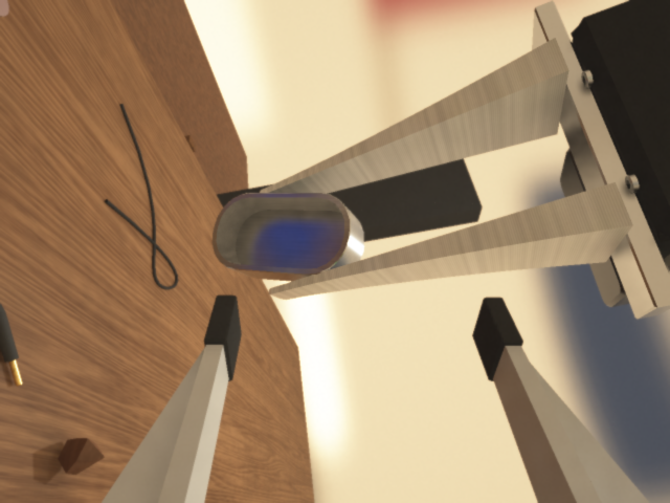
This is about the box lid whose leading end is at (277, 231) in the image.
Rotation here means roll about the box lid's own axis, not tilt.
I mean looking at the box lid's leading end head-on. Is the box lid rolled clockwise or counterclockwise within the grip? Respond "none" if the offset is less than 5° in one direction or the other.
clockwise
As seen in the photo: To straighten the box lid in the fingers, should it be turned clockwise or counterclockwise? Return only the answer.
counterclockwise
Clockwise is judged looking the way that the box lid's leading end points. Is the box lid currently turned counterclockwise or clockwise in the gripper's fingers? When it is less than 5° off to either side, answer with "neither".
counterclockwise
